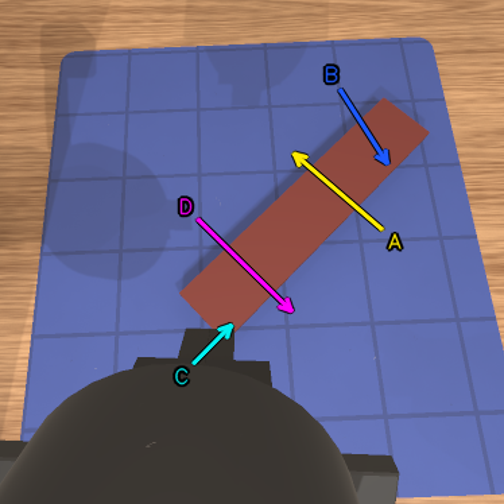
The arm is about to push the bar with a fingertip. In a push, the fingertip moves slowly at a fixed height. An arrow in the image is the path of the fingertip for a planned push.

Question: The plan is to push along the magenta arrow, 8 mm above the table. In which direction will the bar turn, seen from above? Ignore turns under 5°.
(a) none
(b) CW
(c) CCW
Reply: c
